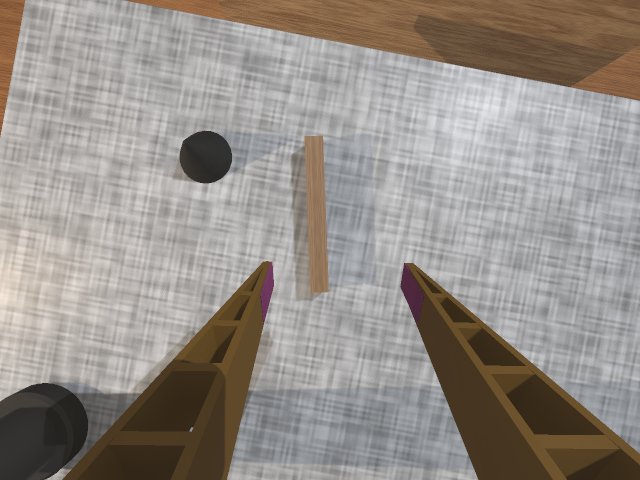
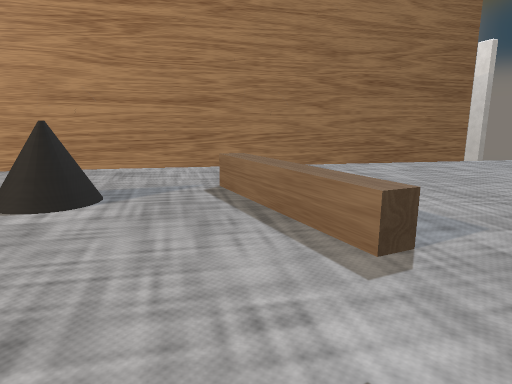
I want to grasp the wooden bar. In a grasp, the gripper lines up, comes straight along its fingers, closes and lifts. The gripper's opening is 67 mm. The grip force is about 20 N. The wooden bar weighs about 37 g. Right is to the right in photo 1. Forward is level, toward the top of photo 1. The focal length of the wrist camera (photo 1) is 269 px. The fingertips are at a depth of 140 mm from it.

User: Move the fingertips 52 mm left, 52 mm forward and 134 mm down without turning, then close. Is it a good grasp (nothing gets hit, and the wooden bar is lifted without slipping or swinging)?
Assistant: No.

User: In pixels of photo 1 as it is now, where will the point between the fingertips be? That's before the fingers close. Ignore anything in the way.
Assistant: (277, 205)

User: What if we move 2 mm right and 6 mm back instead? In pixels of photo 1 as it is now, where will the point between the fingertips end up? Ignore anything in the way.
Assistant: (342, 285)

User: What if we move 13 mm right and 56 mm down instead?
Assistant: (350, 264)
